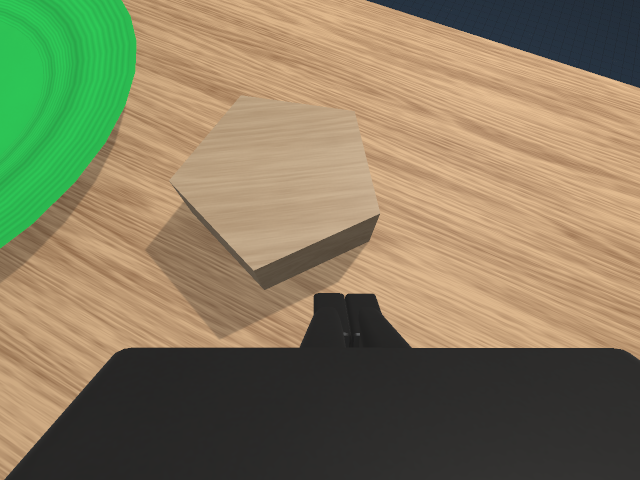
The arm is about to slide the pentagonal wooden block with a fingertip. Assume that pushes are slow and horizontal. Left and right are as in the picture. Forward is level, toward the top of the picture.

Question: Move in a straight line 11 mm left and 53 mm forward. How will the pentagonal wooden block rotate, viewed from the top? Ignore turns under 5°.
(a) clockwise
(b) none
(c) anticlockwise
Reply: c

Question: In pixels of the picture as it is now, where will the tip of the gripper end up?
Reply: (313, 185)

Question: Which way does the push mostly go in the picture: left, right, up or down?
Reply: up
